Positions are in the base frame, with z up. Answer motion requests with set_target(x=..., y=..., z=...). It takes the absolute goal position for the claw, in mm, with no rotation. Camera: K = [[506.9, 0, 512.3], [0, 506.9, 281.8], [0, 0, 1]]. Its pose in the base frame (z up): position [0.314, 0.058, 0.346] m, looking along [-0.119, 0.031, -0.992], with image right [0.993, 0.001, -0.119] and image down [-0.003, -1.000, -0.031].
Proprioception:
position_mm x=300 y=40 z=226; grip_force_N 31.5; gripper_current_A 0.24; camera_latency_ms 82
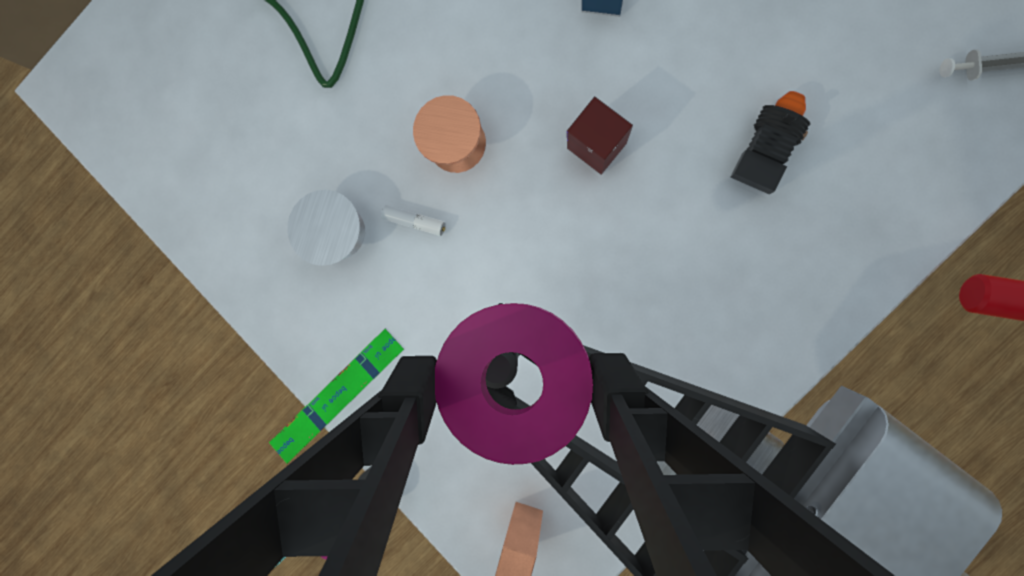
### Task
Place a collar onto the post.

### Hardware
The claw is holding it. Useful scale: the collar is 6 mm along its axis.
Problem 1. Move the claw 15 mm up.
set_target(x=300, y=40, z=241)
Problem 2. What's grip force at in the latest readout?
31.5 N
